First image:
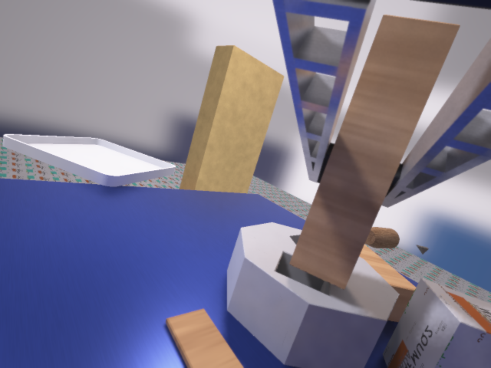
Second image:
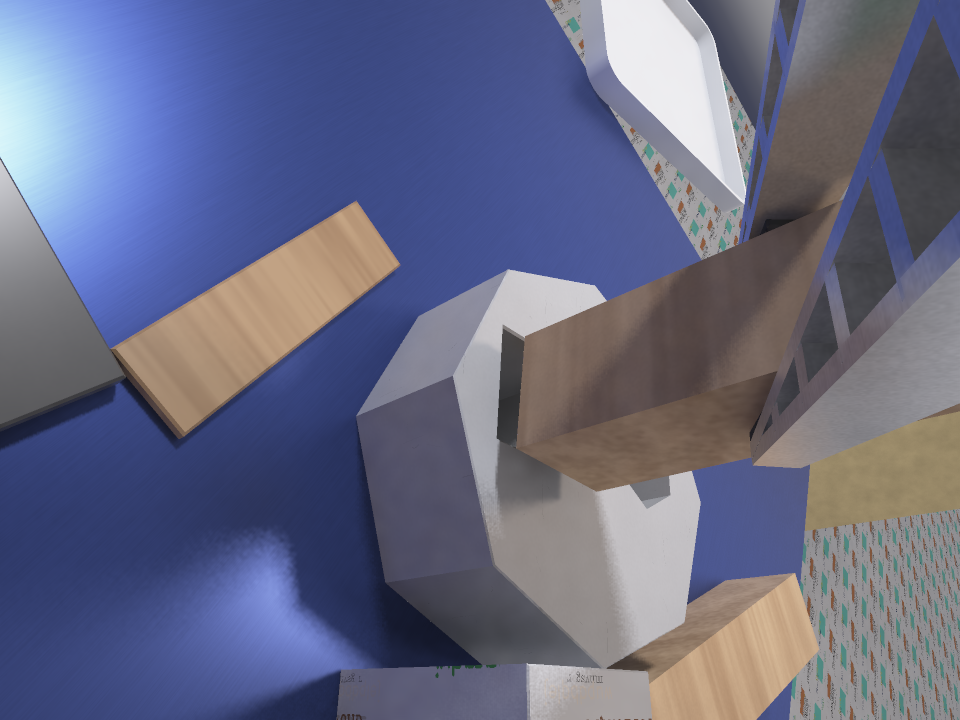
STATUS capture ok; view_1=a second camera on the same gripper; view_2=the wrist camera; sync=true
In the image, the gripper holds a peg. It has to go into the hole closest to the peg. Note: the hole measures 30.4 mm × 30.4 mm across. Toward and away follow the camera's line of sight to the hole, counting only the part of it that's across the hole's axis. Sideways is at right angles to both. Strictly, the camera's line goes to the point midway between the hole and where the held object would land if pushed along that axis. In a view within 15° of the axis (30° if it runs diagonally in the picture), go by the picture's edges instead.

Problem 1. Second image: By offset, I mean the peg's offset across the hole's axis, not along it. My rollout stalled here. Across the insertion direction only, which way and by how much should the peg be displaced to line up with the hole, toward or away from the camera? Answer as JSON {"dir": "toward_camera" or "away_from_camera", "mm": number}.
{"dir": "away_from_camera", "mm": 4}
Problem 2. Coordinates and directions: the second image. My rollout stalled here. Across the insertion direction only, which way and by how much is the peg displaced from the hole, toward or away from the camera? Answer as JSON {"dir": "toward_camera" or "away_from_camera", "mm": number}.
{"dir": "toward_camera", "mm": 4}
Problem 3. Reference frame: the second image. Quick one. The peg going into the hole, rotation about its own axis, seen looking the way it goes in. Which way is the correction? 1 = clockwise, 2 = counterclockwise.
2
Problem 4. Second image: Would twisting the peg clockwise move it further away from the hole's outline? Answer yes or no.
Yes
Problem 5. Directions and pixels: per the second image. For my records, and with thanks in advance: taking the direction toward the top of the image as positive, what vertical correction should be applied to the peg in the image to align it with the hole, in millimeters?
+4 mm
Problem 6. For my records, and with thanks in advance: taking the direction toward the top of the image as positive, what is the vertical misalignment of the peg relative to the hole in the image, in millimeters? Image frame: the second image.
-4 mm
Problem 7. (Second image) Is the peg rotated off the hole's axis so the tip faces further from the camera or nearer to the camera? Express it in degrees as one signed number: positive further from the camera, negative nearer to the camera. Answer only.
0
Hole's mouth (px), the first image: (303, 270)
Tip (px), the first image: (317, 265)
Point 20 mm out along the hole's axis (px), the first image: (315, 240)
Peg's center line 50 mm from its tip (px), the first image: (350, 185)
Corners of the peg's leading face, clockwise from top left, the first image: (298, 247), (342, 266), (342, 289), (290, 264)
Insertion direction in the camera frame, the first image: [-0.29, 0.93, 0.20]
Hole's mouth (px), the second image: (541, 401)
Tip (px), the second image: (559, 415)
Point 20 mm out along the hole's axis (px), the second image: (606, 379)
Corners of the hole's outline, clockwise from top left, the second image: (504, 327), (577, 372), (578, 475), (498, 437)
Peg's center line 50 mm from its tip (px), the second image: (755, 351)
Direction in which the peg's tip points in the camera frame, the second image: [-0.71, 0.30, 0.63]
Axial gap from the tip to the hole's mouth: 7 mm
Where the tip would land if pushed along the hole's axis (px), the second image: (537, 421)
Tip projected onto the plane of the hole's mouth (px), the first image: (313, 276)
